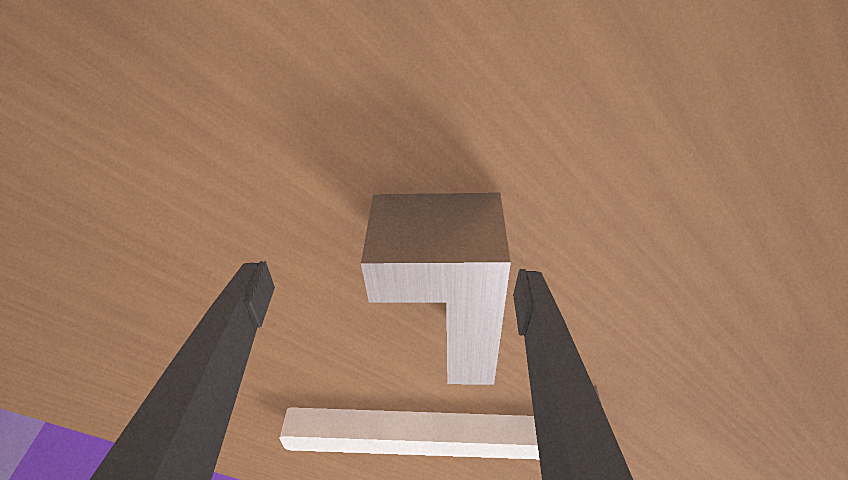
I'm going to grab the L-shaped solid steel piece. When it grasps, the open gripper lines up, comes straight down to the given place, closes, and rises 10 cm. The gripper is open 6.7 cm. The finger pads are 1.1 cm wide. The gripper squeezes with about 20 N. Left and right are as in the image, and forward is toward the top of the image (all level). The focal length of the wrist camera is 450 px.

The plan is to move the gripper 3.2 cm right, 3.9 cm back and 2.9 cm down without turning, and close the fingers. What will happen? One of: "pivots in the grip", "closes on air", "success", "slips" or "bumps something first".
success

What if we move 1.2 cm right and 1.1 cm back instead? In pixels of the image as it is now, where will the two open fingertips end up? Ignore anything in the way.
[322, 299] and [553, 306]

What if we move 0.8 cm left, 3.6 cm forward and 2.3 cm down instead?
[229, 111] and [492, 118]

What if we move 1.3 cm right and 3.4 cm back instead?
[334, 344] and [539, 350]
